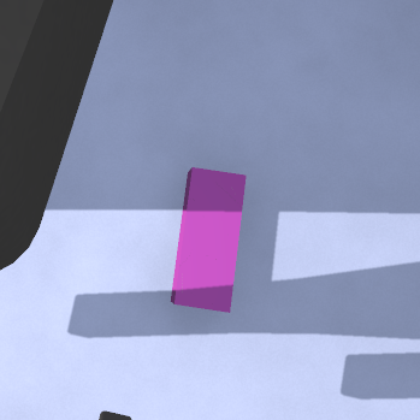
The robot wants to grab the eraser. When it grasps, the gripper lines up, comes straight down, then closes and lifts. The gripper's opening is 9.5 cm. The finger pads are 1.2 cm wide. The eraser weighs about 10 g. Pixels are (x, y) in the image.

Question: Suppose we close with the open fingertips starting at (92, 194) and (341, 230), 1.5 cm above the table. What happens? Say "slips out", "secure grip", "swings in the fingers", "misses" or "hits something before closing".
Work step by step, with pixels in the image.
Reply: Way in: clear.
Between the pads: nothing. They close 0.3 cm short of it.
Answer: misses
